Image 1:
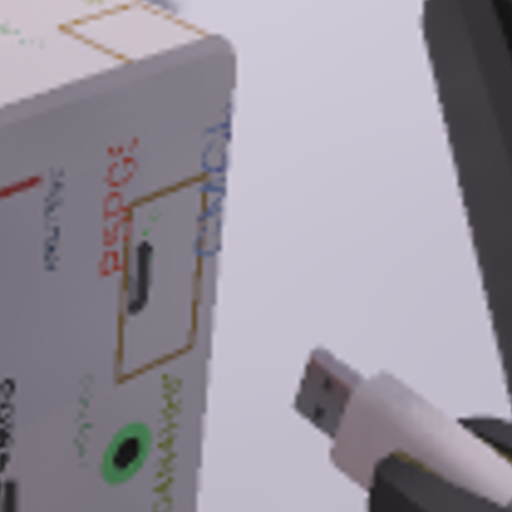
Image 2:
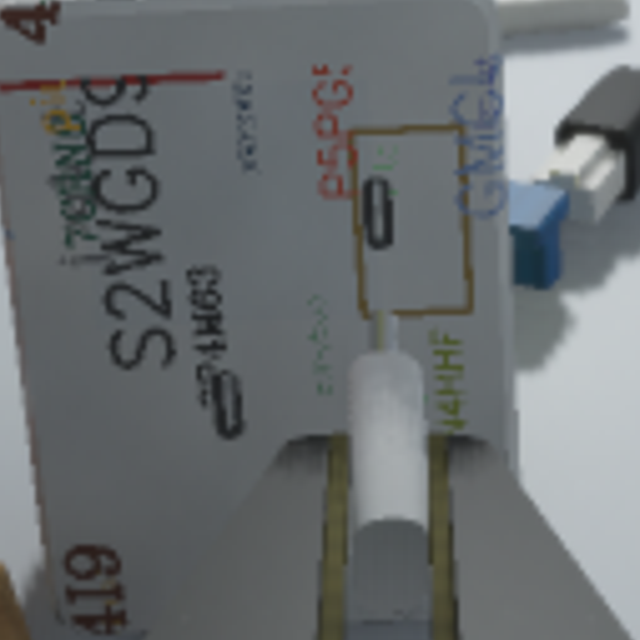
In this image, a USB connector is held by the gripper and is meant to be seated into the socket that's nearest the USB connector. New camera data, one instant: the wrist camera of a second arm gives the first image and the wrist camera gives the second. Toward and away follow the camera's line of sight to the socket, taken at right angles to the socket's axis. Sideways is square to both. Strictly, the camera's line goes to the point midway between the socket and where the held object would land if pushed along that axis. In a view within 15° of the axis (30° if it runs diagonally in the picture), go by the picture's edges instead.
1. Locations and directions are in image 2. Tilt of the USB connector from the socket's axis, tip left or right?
left

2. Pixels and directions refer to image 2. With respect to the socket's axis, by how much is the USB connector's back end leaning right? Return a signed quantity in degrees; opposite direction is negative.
2.0

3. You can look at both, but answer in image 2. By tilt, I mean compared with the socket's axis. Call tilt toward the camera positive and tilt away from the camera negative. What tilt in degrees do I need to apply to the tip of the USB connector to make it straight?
-10.0°

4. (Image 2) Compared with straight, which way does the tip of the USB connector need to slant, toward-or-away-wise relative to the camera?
Away from the camera

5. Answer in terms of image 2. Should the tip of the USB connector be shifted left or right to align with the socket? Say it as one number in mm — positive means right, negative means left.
-0.7

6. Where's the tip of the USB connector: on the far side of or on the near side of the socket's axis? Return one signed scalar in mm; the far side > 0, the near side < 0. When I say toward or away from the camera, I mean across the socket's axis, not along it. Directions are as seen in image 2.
0.6

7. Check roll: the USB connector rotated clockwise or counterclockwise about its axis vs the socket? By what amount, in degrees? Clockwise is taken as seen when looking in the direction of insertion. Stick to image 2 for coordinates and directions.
clockwise, 3.3 deg
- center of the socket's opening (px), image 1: (139, 278)
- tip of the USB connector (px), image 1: (307, 377)
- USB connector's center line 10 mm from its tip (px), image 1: (380, 433)
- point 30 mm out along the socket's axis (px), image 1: (345, 398)
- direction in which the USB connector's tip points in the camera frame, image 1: [-0.66, -0.47, 0.58]
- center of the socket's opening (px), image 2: (377, 213)
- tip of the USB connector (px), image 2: (382, 342)
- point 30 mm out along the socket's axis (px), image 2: (375, 371)
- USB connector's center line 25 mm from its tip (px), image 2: (390, 556)
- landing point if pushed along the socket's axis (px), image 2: (383, 218)
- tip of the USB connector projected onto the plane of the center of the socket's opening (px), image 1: (143, 281)
